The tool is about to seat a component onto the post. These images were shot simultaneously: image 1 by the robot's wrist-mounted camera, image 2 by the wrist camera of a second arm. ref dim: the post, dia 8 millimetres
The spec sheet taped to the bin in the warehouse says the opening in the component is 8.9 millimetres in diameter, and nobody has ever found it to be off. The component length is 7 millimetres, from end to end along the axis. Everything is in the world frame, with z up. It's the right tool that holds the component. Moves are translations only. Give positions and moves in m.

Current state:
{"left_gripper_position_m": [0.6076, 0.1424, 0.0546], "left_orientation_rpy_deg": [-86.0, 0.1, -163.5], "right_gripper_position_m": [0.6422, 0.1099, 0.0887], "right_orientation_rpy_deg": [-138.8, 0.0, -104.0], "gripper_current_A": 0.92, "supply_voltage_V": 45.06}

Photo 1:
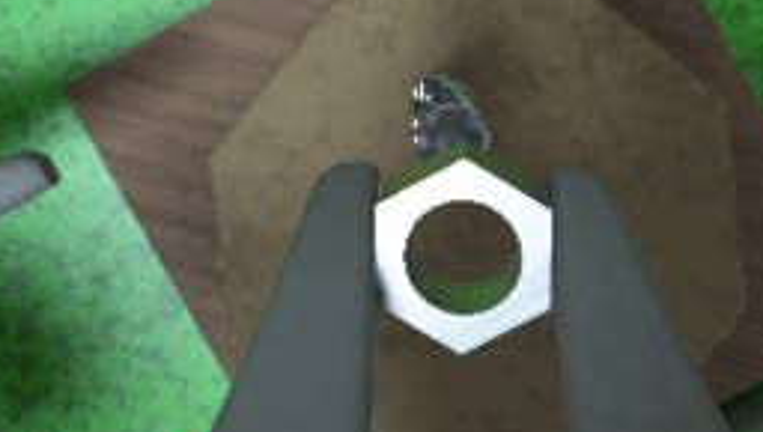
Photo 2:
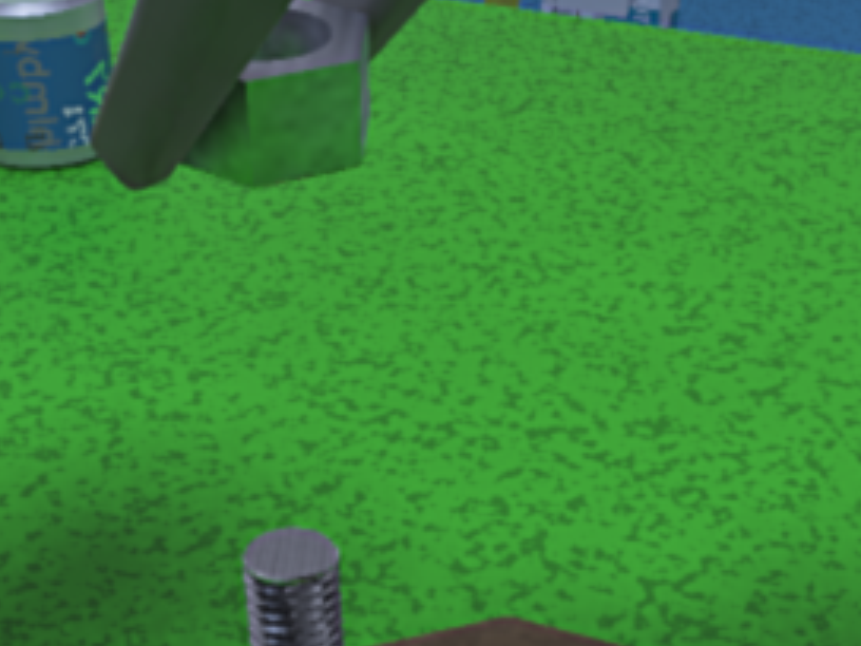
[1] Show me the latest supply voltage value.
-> 45.06 V
